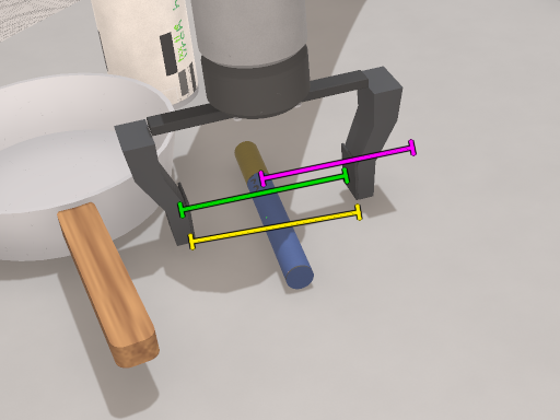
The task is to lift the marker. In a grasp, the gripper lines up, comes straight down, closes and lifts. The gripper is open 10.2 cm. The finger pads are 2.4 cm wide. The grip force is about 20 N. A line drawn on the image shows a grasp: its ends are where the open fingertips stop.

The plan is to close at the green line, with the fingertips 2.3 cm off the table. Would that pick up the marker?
No
